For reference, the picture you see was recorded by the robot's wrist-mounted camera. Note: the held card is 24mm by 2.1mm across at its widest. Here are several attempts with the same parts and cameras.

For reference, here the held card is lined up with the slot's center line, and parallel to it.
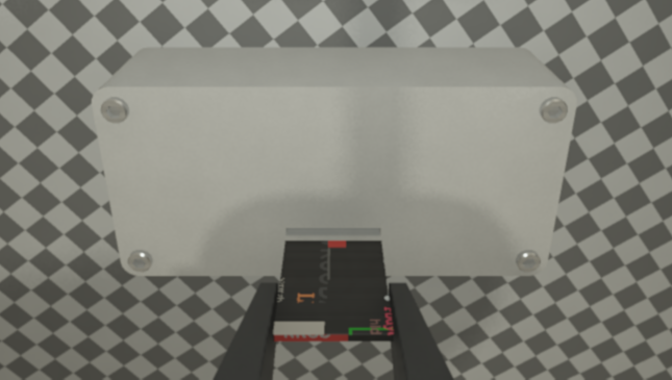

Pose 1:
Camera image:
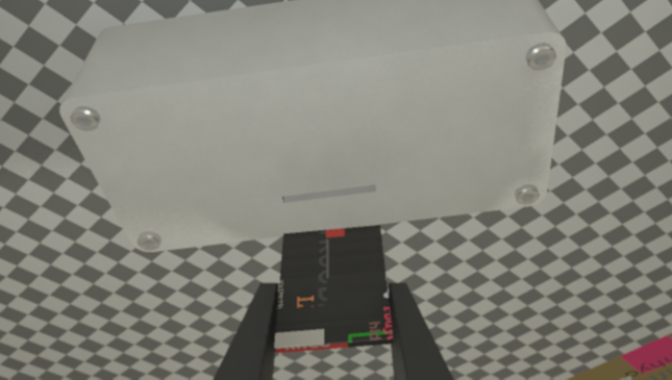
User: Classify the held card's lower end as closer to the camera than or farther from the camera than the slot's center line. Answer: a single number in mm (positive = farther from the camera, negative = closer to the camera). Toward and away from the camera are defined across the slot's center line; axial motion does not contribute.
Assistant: 2.0
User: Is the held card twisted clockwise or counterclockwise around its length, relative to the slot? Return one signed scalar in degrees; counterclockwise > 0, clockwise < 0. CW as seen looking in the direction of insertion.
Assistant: -1.4
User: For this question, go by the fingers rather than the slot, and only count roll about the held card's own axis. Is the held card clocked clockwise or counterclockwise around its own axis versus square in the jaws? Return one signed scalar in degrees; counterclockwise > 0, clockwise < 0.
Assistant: 6.6
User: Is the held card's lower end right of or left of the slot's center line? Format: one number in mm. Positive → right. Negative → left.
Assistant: 0.4
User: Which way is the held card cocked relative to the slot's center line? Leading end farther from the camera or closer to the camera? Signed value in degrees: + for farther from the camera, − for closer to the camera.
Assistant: 3.5

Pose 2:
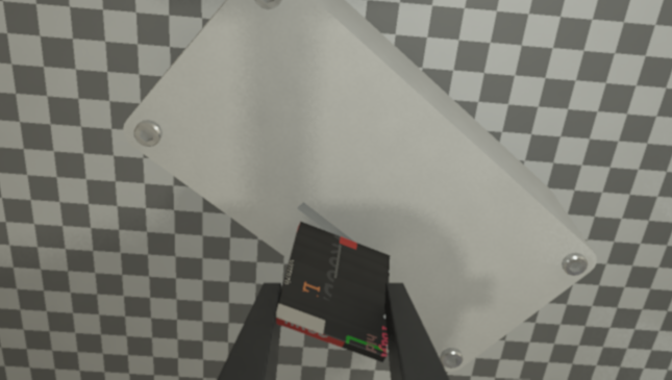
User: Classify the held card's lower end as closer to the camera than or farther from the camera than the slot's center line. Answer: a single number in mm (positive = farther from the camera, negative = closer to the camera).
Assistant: 1.5
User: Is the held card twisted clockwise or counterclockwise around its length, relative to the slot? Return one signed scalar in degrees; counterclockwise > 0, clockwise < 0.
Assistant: 20.9
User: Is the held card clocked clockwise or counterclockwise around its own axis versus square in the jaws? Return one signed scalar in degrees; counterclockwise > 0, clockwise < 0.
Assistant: -21.3
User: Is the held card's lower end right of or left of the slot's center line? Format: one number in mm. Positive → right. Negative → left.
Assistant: 1.8
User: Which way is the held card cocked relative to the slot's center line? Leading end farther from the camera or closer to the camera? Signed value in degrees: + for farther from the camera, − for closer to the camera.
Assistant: -3.0

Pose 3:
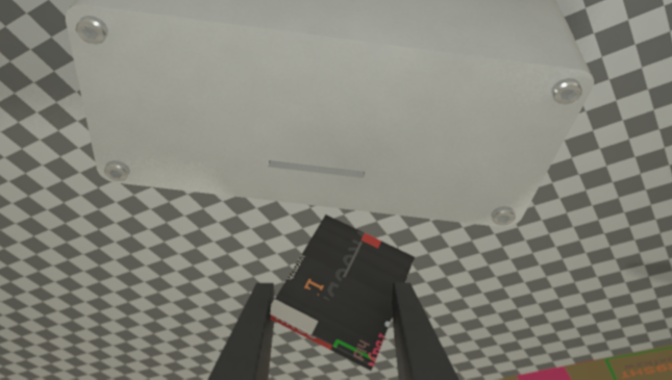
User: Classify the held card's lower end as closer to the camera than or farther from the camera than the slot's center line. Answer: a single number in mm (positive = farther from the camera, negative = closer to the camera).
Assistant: 8.9
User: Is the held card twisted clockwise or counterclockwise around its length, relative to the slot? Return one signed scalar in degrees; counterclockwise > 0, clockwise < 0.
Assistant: -5.5
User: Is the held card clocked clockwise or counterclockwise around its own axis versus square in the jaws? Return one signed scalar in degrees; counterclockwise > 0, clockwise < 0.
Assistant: -14.6
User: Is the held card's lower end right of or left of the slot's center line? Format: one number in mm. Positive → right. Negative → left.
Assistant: 13.6
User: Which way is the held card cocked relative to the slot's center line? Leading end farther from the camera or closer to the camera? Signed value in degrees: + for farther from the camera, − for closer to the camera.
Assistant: 7.9

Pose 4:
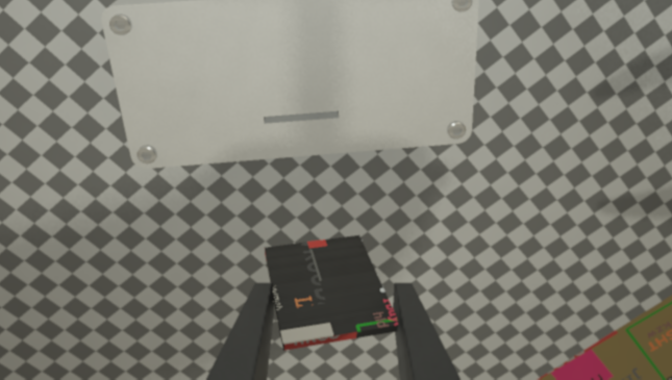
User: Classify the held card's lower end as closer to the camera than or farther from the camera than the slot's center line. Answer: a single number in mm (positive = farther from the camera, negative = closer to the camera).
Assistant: 11.5
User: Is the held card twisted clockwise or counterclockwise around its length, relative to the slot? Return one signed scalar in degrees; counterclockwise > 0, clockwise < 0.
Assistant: -2.8
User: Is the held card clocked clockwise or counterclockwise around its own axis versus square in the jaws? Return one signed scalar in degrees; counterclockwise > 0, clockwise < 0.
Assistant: -0.1
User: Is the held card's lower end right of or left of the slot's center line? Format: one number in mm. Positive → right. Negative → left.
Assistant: 0.3
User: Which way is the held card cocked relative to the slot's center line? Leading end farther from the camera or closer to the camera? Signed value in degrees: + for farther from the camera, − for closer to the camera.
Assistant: -1.2

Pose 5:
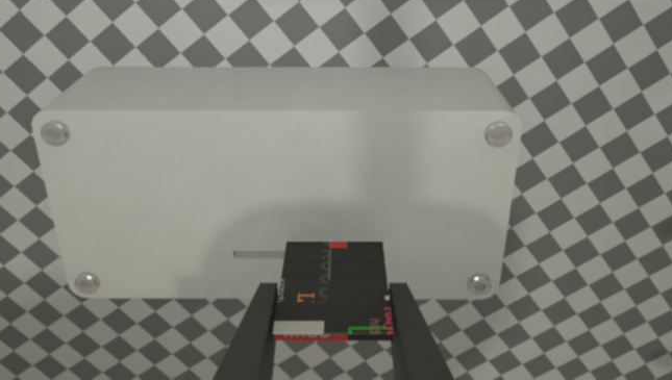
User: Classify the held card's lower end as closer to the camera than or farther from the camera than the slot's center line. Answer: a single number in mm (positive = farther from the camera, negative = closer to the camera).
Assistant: -5.2
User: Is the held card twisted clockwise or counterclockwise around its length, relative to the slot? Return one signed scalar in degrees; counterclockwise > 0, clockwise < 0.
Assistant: 0.6
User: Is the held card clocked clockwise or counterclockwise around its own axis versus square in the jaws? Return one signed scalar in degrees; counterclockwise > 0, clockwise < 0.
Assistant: 0.6
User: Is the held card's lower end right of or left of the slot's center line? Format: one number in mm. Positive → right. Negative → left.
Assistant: 13.3
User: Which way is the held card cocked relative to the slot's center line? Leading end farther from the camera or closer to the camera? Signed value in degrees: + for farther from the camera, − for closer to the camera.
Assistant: 0.5

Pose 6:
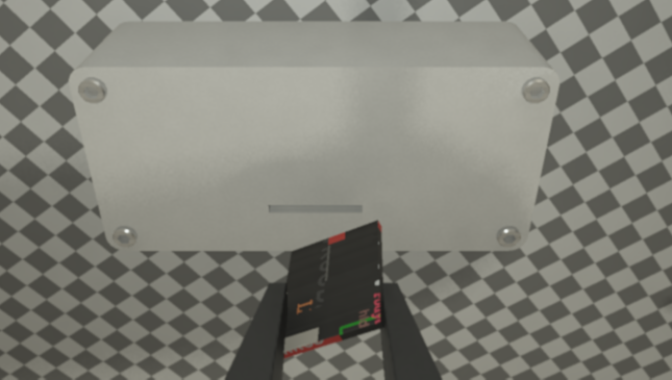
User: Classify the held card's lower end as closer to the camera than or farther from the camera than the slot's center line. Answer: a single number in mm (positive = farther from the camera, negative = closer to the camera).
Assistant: 2.3
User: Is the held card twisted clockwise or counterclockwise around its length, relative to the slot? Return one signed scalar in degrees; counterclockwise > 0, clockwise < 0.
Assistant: 26.9
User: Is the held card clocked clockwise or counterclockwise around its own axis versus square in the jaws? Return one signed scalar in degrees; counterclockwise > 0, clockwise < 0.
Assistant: 26.9
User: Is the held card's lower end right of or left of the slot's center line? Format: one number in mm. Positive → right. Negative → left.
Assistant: 5.3
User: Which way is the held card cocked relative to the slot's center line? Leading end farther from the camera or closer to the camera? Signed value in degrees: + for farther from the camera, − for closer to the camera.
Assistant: -0.3

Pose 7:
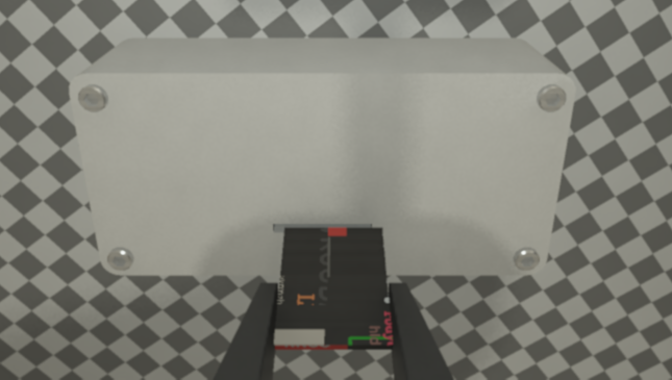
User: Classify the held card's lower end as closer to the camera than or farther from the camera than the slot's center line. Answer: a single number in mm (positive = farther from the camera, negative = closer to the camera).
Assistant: 0.1
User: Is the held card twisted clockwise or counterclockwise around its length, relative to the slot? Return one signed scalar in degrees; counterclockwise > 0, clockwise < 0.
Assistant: 0.0
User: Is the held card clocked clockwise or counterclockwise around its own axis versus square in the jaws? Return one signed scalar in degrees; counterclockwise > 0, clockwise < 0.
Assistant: 0.0
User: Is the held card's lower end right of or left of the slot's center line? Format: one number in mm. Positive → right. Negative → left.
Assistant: 2.7
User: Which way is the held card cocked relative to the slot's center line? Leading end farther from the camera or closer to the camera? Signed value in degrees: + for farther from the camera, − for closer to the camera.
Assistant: -14.7
